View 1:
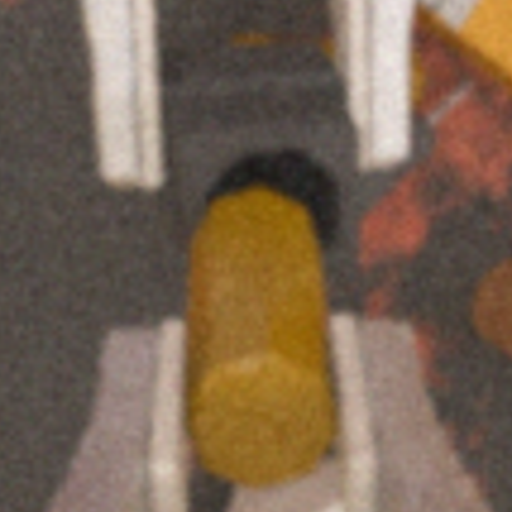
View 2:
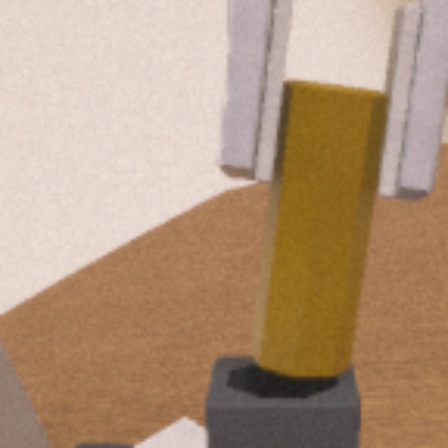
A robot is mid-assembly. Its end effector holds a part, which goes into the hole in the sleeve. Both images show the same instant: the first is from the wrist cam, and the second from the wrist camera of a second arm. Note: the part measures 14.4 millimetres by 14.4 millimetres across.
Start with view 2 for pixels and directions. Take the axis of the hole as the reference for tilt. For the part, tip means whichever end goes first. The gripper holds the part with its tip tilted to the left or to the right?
The tip is tilted to the left.
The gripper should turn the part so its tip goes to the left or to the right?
So the tip goes to the right.
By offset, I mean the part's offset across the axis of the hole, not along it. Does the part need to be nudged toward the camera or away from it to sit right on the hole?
Toward it
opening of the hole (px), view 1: (273, 212)
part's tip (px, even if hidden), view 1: (255, 243)
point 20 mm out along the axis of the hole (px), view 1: (299, 283)
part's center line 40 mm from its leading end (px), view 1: (261, 411)
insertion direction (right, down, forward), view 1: [-0.15, -0.46, 0.87]
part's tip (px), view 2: (298, 364)
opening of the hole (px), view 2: (283, 378)
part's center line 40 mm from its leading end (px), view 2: (333, 105)
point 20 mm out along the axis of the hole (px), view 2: (283, 248)
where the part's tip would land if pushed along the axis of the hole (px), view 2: (298, 370)
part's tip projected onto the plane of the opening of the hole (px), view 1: (254, 240)
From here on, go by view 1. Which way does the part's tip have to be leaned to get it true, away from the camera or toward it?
Toward
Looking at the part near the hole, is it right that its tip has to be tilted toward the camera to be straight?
Yes
